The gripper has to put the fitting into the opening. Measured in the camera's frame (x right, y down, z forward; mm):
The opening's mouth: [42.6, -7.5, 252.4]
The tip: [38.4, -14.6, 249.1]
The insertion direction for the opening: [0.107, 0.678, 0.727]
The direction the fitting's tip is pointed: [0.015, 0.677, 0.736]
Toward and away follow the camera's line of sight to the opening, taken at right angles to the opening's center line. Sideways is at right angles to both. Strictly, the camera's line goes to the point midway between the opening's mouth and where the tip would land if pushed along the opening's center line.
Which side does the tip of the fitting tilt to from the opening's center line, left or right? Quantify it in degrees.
Left, 5.3°

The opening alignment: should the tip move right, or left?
Right

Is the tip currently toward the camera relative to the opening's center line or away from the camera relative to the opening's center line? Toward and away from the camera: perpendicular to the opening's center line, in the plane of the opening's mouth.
Away
